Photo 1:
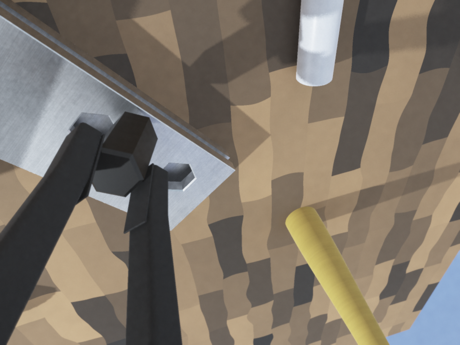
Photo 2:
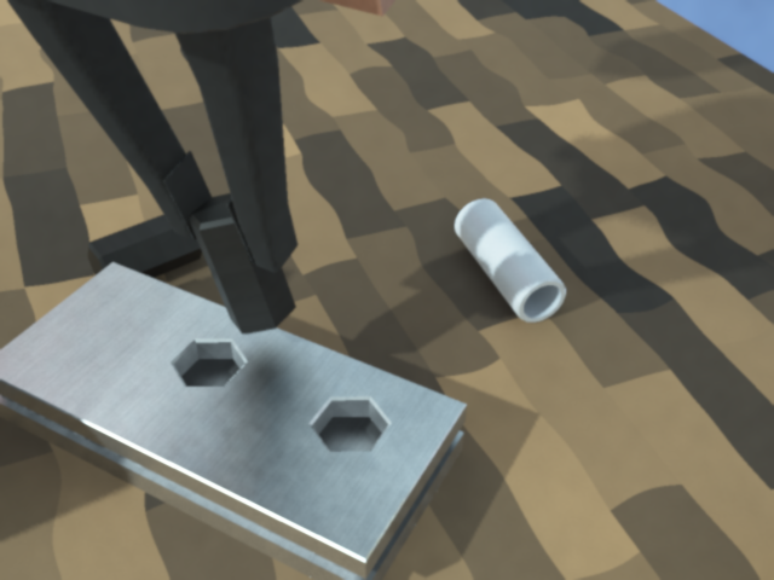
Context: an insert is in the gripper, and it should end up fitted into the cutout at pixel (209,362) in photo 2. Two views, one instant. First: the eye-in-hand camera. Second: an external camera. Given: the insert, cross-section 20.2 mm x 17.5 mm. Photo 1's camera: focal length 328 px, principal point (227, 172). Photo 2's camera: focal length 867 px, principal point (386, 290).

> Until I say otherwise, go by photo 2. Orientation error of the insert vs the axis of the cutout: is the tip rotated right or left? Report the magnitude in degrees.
Right, 12 degrees
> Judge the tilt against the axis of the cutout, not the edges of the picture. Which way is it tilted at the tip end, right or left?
right
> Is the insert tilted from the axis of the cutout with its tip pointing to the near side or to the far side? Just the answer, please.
Near side
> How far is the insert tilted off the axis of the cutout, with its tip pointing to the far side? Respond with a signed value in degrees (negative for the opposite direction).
-10
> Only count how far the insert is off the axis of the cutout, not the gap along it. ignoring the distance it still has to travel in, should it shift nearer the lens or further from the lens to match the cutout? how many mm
nearer the lens, 5.1 mm
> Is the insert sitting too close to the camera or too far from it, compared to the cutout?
Too far
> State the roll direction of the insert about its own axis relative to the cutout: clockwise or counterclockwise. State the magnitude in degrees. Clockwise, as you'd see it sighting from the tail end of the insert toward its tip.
Clockwise, 2 degrees
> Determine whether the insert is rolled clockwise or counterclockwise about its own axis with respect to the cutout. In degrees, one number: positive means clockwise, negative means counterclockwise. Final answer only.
2
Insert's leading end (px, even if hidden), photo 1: (134, 132)
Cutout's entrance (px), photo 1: (94, 132)
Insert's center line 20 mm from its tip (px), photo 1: (124, 152)
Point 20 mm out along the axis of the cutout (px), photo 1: (92, 159)
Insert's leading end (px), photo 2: (264, 316)
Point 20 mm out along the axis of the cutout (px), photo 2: (200, 310)
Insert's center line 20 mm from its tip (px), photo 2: (242, 259)
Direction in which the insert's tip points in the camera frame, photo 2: [0.24, 0.81, 0.53]
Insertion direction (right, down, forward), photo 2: [-0.01, 0.76, 0.65]
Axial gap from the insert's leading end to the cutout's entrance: 10.2 mm
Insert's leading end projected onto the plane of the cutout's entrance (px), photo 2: (267, 341)
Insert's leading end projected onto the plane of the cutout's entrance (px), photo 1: (133, 120)
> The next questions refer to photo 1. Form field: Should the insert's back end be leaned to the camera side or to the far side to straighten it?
The back end should be leaned 8° to the far side.
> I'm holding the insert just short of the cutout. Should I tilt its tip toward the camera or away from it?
Toward the camera.
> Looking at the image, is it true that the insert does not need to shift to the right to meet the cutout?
Yes
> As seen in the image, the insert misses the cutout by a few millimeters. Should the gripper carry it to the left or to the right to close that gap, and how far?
To the left, 16.7 mm
